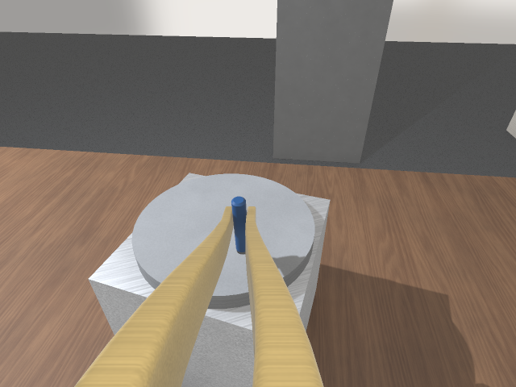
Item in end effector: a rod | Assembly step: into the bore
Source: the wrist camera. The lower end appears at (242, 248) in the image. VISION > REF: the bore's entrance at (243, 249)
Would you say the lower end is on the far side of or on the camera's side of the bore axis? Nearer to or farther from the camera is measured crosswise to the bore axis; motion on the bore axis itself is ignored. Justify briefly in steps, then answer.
Lower end at (242, 248), bore at (243, 249)
Gap along the axis ≈ 6.1 mm
Pushed straight in, it lands at (242, 258)
Its miss has a component of 8.3 px towards the camera
Scale that way ≈ 1.61 px/mm
Offset = 8.3 / 1.61 = 5.2 mm
Final answer: Camera's side
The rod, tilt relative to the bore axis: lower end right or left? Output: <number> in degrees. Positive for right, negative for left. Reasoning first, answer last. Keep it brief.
Lower end at (242, 248)
20 mm back along its center line: (239, 216)
If it were straight, that would be at (240, 212)
The difference has a component of 1.2 px left
At about 2.51 px/mm, that's 1.2 / 2.51 = 0.5 mm
Its top leans asin(0.5 / 20) = 1° that way, so its lower end points right
Final answer: 1
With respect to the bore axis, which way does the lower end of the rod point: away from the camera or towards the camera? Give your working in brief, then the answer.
Lower end at (242, 248)
20 mm back along its center line: (239, 216)
If it were straight, that would be at (240, 212)
The difference has a component of 3.3 px towards the camera
At about 1.6 px/mm, that's 3.3 / 1.6 = 2.1 mm
Its top leans asin(2.1 / 20) = 6° that way, so its lower end points away from the camera
Final answer: Away
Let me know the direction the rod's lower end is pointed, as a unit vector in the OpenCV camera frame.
[0.02, 0.74, 0.67]
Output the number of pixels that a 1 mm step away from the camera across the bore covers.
1.6
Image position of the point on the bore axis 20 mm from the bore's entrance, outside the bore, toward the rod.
(241, 216)
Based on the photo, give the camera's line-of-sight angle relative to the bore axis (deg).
44 degrees
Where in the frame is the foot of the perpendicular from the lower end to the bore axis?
(242, 240)
